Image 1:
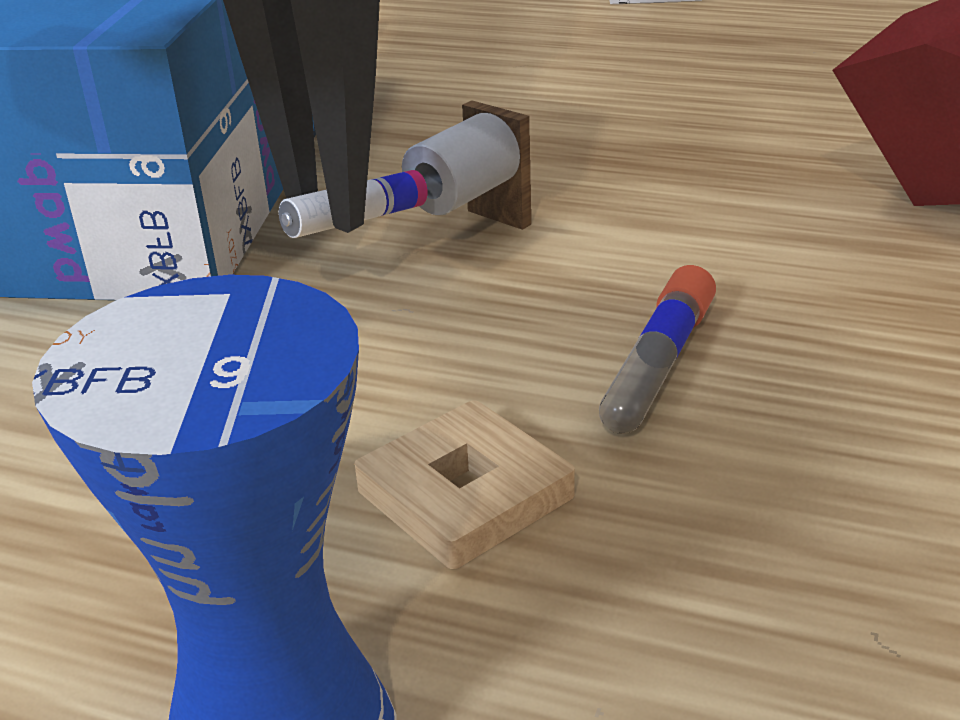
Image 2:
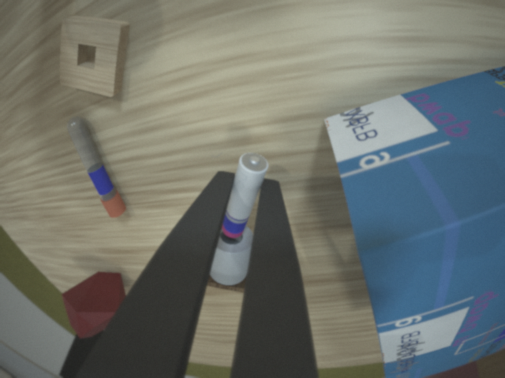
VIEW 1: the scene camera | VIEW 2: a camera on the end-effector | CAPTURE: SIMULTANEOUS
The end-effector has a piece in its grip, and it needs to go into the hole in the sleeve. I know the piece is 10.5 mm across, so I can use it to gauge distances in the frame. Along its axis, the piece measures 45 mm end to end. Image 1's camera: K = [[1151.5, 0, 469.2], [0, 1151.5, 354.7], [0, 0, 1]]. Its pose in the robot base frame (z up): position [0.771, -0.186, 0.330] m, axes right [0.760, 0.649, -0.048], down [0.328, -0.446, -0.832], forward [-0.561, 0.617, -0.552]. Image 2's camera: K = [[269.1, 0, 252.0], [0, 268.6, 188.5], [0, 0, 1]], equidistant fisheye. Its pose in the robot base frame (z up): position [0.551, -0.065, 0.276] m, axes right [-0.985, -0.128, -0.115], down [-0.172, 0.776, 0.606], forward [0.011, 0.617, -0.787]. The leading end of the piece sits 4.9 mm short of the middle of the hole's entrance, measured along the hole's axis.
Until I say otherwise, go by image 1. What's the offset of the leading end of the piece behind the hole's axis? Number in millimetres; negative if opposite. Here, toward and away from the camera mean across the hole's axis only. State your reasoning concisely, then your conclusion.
Image 1: leading end at (416, 187), hole at (428, 181)
Image 2: leading end at (232, 228), hole at (231, 235)
Let g be the gap along the axis, d the offset away from image 1's camera, and s the offset downward in image 1
s ≈ 0.2 mm
In image 1 it looks 3.9 mm out along the axis: 0.76 g + 0.65 d = 3.9
In image 2 it looks 0.1 mm across the axis (right is positive): 0.88 d - 0.48 s = 0.1
Solving: g = 4.9 mm, d = 0.2 mm
Answer: 0.2

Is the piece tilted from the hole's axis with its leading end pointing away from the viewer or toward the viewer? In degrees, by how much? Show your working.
If it were straight, the piece would be seen about 50° from end-on
It's seen about 52° from end-on
Its tail end leans 52 - 50 = 2° away from the viewer, so its leading end points toward the viewer
Answer: Toward, 2°

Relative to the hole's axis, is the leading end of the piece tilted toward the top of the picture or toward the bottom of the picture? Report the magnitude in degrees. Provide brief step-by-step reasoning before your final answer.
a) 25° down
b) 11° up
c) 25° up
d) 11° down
Leading end at (416, 187)
30 mm back along its center line: (332, 208)
If it were straight, that would be at (341, 227)
The difference has a component of 21.3 px toward the top of the picture
At about 3.74 px/mm, that's 21.3 / 3.74 = 5.7 mm
Its tail end leans asin(5.7 / 30) = 11° that way, so its leading end points toward the bottom of the picture
Answer: d
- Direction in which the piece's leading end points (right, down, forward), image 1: [0.74, -0.28, 0.62]
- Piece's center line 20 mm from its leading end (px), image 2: (241, 203)
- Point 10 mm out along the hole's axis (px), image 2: (233, 221)
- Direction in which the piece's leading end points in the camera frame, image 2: [-0.23, 0.65, 0.72]
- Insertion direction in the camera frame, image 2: [-0.13, 0.78, 0.62]
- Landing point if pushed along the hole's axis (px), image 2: (232, 235)
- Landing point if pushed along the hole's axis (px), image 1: (428, 181)
